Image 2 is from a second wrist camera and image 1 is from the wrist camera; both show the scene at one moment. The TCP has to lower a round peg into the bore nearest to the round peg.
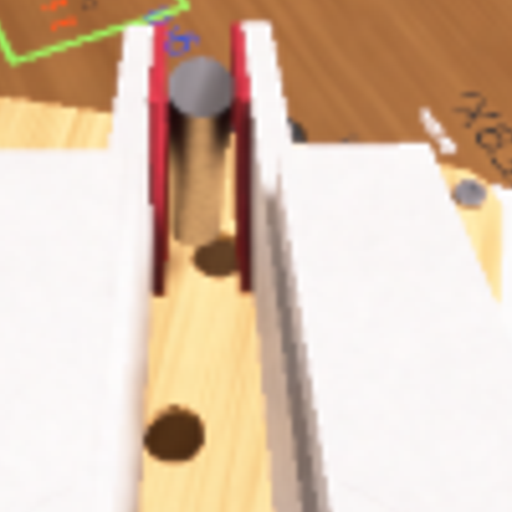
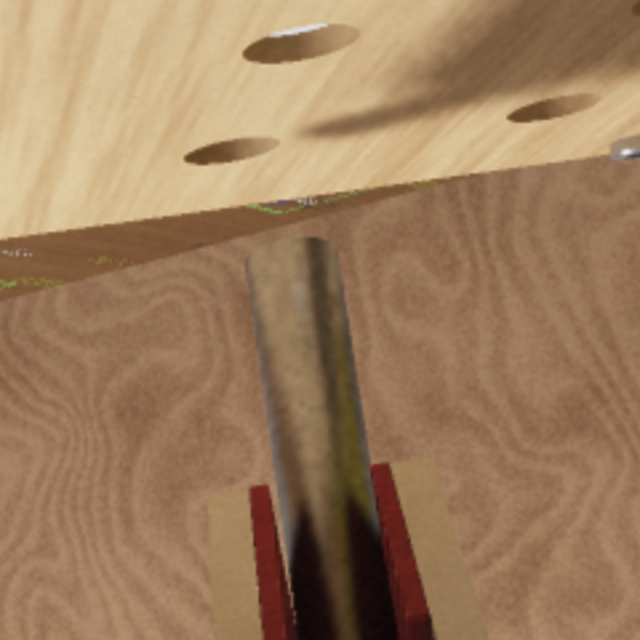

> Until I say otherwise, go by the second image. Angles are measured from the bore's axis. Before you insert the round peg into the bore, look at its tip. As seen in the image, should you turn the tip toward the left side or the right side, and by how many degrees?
The left side, 2 degrees
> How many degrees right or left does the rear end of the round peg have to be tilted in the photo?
2° right.
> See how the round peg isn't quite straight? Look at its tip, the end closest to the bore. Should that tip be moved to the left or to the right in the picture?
Left
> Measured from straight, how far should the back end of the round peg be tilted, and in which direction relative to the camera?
16°, away from the camera
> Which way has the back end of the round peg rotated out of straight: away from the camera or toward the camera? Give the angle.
Toward the camera, 16°
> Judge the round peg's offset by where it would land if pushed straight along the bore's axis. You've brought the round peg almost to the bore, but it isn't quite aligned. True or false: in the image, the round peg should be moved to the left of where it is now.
True
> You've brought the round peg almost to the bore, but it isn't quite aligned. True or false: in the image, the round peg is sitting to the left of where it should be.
False
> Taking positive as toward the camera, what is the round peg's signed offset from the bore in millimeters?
+1.7 mm
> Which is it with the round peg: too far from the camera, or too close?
Too close to the camera, 1.7 mm.
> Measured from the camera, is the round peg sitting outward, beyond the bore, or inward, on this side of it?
Inward
